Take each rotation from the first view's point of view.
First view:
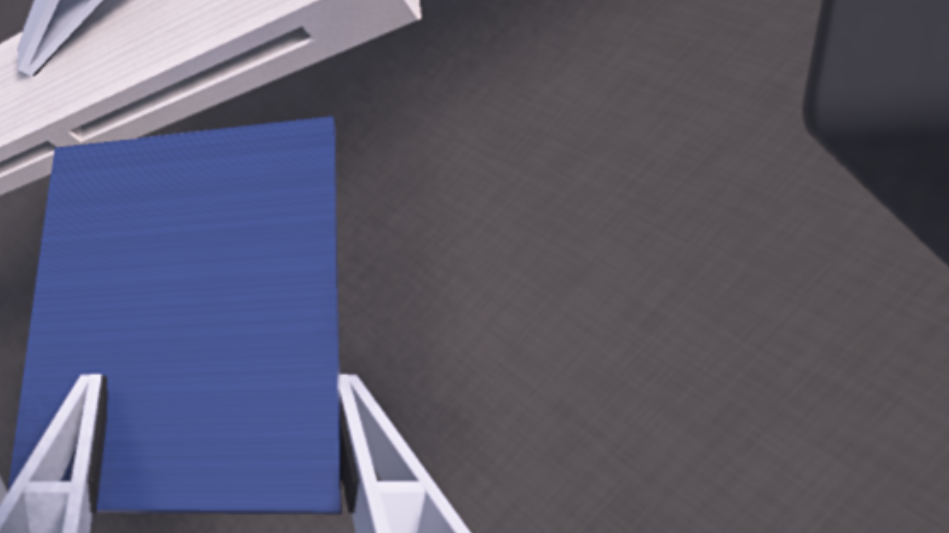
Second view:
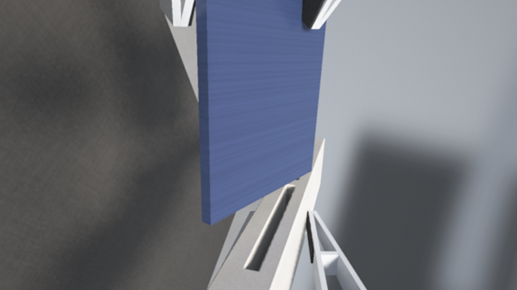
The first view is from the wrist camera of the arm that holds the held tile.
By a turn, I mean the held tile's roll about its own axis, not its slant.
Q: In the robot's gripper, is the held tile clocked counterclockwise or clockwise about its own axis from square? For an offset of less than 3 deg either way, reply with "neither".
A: counterclockwise

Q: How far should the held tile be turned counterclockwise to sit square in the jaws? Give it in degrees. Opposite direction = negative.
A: -15

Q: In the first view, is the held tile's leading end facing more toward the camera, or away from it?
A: away
